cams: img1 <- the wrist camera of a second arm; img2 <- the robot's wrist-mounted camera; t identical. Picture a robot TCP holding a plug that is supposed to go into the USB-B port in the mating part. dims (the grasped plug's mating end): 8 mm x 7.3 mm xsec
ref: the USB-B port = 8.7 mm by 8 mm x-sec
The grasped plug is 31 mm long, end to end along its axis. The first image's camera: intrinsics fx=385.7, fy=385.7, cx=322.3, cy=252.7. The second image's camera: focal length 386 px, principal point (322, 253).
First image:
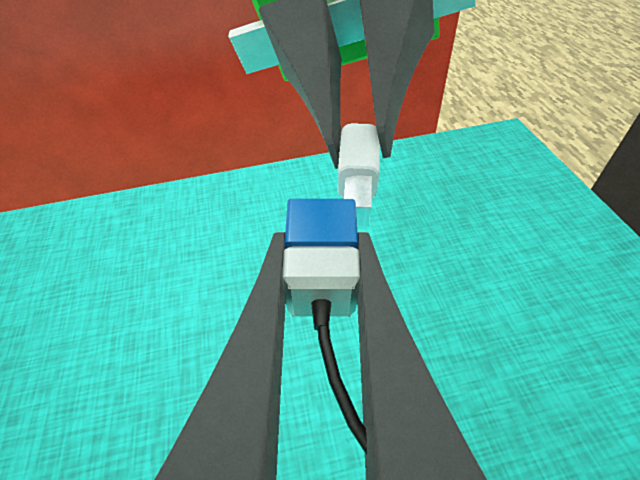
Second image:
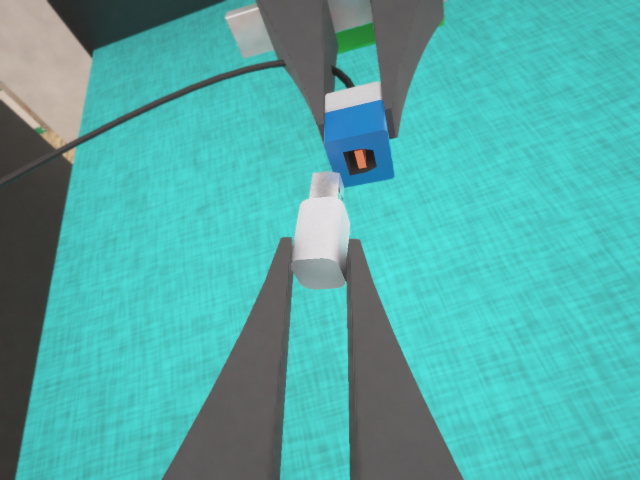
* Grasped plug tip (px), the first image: (356, 217)
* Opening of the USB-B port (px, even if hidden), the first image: (321, 221)
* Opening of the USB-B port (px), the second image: (360, 161)
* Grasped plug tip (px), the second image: (329, 181)
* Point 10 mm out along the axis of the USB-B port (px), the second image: (362, 187)
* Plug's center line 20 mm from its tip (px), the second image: (322, 238)
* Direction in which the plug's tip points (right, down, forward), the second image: [0.09, -0.82, 0.56]
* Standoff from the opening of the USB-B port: 3 mm
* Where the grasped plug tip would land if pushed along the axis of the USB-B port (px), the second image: (329, 173)
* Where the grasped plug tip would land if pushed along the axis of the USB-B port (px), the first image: (357, 226)

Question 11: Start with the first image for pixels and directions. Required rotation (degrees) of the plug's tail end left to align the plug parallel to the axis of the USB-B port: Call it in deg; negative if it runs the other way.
5

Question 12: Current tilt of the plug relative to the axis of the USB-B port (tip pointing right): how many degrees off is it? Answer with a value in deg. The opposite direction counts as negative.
-5

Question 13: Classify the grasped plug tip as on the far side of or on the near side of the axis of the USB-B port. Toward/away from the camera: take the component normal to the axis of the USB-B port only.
Far side

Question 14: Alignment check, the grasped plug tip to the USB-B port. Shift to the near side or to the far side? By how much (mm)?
3 mm to the near side

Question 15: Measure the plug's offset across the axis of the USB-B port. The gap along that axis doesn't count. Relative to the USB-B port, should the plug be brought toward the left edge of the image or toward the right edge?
It should be brought toward the left edge.

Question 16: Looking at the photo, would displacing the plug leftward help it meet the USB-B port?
Yes

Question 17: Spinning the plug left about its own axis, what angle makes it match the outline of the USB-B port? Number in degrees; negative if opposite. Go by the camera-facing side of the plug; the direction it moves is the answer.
-1
